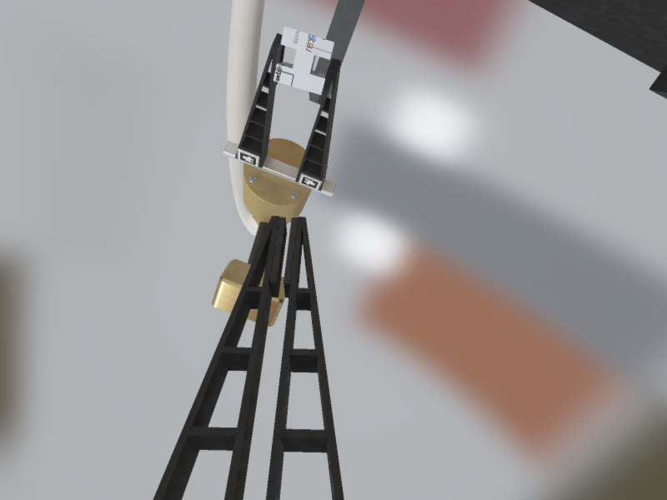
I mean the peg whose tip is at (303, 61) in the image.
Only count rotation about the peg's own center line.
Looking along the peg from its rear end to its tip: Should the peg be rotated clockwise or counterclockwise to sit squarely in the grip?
counterclockwise
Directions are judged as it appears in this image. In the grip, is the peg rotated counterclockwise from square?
yes
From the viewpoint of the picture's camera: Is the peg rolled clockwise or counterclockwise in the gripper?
counterclockwise
